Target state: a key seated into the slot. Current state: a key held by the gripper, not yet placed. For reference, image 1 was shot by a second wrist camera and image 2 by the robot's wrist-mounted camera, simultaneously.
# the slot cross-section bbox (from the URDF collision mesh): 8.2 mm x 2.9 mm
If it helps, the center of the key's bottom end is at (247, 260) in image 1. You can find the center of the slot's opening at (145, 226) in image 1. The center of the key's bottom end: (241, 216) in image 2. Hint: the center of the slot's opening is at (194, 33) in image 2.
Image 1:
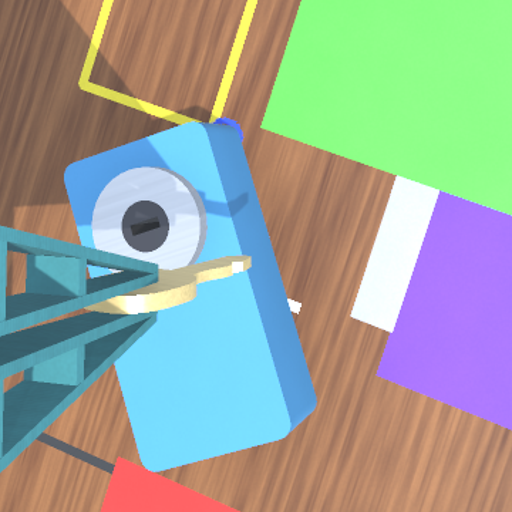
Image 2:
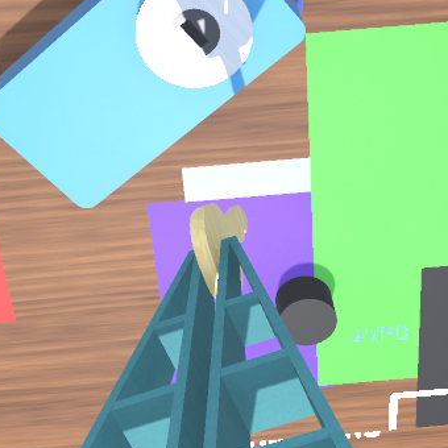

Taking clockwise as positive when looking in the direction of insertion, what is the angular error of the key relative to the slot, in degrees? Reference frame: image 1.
19°

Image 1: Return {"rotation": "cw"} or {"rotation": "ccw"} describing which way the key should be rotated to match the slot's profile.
{"rotation": "ccw"}

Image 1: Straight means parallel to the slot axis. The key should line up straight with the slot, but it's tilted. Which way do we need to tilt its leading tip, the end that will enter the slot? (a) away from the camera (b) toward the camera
a

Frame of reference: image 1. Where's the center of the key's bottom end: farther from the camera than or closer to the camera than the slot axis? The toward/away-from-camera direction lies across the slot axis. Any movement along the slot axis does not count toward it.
closer

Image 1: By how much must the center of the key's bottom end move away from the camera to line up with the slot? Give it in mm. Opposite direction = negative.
38
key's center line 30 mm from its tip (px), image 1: (137, 290)
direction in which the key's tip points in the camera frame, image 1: [0.55, -0.07, 0.83]
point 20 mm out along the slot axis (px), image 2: (193, 61)
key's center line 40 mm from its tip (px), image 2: (207, 266)
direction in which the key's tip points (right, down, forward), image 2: [0.18, -0.15, 0.97]
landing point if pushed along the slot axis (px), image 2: (236, 162)
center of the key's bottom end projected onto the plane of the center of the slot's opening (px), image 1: (291, 247)

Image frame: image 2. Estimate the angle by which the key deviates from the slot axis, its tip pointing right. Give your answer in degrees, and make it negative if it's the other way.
12
